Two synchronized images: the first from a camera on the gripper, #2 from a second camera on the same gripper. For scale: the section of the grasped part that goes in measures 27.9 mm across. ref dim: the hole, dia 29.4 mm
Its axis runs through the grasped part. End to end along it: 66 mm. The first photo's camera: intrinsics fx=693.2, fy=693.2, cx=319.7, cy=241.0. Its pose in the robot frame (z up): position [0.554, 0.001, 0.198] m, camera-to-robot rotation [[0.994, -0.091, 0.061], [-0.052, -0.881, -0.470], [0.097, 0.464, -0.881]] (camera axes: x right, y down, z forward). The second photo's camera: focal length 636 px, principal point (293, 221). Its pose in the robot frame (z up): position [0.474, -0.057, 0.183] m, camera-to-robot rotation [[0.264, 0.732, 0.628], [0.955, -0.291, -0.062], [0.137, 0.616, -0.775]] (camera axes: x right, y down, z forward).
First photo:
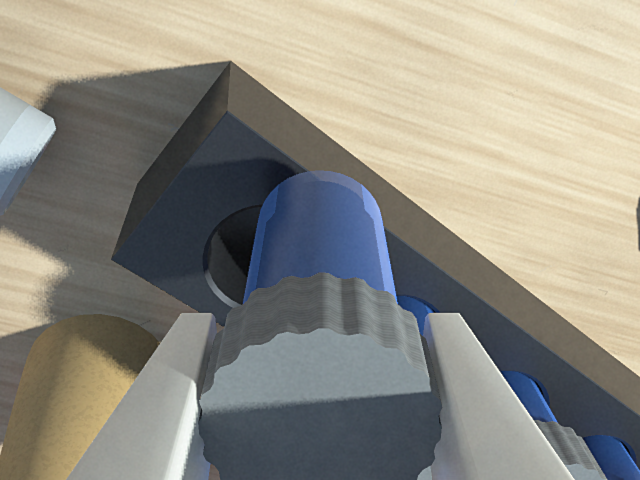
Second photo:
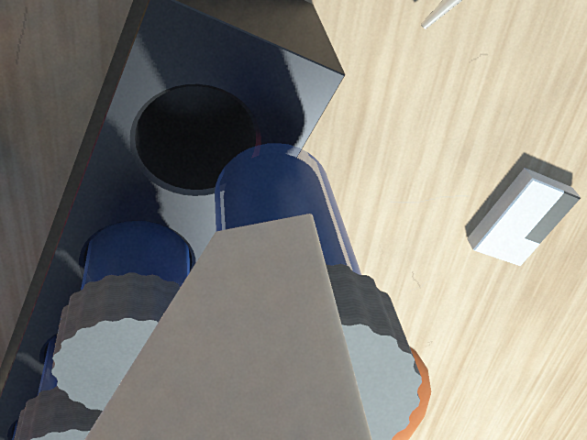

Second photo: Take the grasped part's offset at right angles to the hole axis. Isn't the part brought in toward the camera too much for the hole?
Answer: No

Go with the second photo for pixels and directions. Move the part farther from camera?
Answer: No

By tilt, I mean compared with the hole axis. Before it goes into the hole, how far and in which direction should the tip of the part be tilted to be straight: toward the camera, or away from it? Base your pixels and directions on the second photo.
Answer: 6° toward the camera

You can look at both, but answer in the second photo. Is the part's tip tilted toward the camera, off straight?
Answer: No.

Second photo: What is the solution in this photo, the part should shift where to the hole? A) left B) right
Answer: A

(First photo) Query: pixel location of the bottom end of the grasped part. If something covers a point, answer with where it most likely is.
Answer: (320, 226)

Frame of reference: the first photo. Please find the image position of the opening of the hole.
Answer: (267, 262)

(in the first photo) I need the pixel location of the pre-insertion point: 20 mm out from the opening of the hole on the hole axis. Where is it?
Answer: (269, 306)

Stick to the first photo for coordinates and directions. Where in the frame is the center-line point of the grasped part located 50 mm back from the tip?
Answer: (320, 363)

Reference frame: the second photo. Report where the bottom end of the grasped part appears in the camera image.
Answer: (272, 193)

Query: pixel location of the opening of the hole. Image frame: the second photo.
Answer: (196, 143)

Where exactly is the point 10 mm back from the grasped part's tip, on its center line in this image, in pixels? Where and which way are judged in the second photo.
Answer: (276, 215)

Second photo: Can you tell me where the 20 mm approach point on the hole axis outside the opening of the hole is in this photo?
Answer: (198, 190)

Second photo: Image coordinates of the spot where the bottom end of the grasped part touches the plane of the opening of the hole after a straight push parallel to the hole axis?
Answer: (267, 167)

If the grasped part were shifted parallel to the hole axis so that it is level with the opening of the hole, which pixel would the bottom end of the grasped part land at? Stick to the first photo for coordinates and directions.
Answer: (315, 205)

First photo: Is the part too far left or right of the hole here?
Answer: right
